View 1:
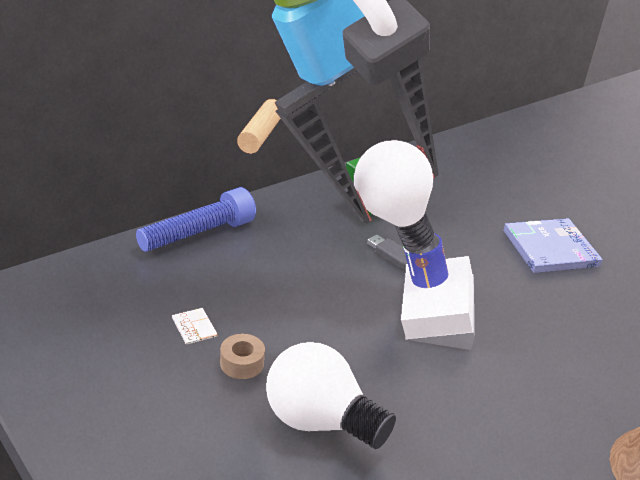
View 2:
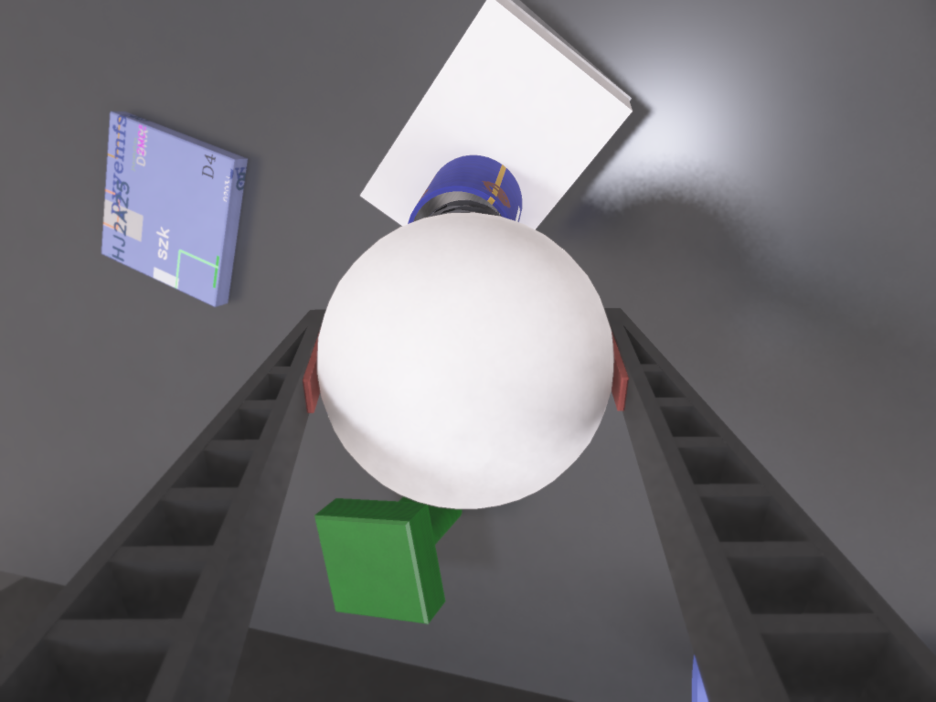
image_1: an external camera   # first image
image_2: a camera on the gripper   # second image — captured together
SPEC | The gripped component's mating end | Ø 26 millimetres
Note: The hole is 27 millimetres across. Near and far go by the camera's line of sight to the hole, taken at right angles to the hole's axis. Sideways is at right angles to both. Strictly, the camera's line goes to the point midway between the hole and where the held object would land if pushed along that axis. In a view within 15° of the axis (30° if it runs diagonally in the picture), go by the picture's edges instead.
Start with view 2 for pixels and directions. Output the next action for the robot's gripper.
Swing the gripped component's tail end 8.2° left, pivoting on its leading end. Move the gripped component 1.8 mm left and 0.9 mm to the far side. Then push it straight in.
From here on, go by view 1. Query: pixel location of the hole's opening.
(422, 243)
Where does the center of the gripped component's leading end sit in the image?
(419, 241)
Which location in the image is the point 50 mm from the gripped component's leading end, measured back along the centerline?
(397, 190)
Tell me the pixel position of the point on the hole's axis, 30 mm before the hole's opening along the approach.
(414, 211)
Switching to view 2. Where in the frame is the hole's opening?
(459, 239)
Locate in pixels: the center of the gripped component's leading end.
(464, 243)
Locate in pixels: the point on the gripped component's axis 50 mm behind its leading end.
(465, 336)
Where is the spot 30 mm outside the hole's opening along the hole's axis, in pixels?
(440, 284)
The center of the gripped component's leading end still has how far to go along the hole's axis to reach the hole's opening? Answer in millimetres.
3.2 mm
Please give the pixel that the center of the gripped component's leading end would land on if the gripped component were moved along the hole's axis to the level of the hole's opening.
(466, 239)
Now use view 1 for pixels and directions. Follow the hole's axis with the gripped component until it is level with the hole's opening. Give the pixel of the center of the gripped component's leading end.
(420, 244)
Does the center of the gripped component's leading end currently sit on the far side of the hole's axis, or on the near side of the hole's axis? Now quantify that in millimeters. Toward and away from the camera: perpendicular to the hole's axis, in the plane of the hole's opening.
near side, 1.0 mm
